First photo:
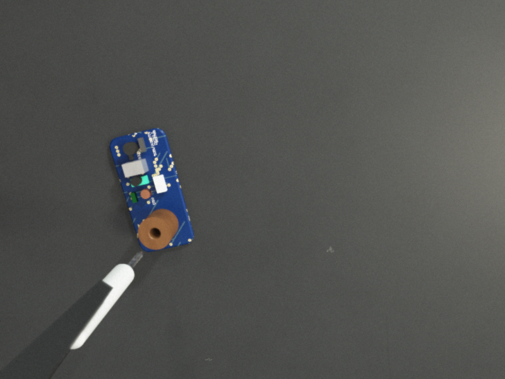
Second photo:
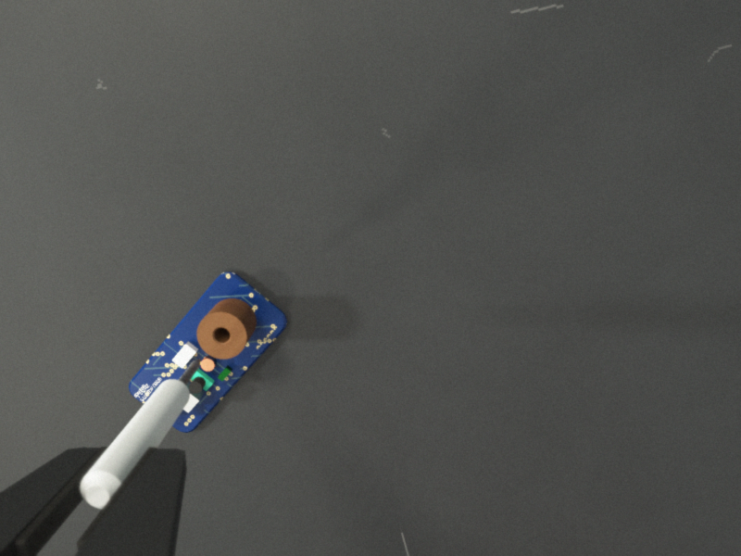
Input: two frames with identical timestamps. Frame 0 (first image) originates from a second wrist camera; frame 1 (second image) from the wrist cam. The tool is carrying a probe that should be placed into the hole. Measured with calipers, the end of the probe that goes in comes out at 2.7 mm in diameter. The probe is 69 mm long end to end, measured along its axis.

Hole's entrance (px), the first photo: [154, 233]
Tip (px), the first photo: [142, 251]
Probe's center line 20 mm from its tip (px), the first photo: [126, 269]
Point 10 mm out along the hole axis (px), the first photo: [148, 240]
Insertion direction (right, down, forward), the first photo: [0.04, -0.22, 0.98]
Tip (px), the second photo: [199, 359]
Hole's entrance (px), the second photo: [221, 335]
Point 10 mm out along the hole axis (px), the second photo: [213, 346]
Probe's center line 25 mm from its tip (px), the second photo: [172, 395]
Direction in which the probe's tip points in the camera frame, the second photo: [0.01, -0.26, 0.97]
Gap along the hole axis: 24.4 mm
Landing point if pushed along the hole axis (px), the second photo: [220, 332]
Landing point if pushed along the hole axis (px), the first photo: [157, 234]
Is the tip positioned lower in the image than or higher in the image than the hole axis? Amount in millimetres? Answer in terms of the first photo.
0.5 mm lower
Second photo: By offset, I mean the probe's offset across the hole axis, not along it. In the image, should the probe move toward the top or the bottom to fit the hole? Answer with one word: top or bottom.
bottom
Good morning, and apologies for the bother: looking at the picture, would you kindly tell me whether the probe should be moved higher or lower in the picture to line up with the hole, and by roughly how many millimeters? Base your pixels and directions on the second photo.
Lower, by 1.3 mm
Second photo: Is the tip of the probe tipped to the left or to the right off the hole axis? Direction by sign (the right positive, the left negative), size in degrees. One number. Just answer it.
0
